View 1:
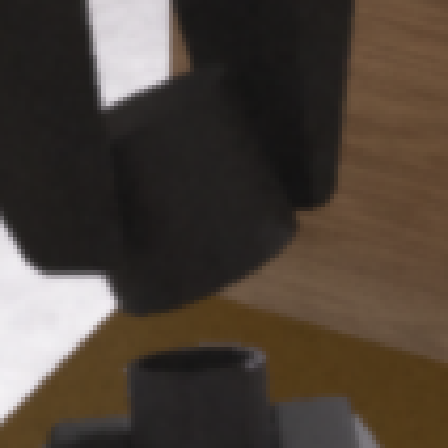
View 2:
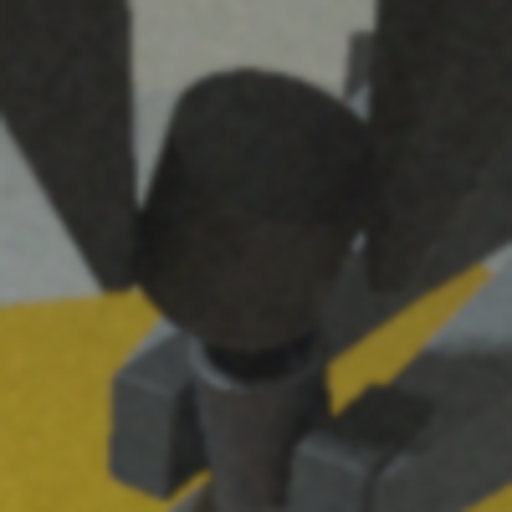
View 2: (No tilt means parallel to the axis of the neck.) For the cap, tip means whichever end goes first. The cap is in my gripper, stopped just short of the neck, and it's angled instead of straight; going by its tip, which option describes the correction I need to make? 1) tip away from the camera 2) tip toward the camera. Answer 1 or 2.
2
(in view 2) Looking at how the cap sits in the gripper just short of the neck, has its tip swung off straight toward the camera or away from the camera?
Its tip has swung 7° away from the camera.
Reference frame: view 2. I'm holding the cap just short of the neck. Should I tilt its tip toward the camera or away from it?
Toward the camera.
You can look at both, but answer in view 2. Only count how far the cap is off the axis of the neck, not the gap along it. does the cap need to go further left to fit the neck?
no
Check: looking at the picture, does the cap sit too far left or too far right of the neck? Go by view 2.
Too far left
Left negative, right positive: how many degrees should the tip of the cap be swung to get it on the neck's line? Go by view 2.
21°
